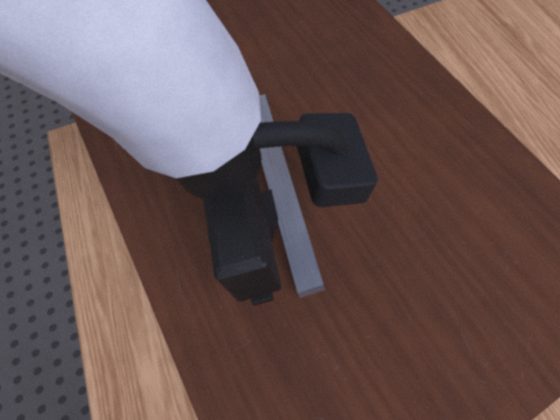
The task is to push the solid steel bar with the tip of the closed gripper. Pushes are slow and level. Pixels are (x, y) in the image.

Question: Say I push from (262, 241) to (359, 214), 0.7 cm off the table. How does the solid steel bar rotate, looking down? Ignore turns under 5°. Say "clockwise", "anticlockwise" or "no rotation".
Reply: anticlockwise
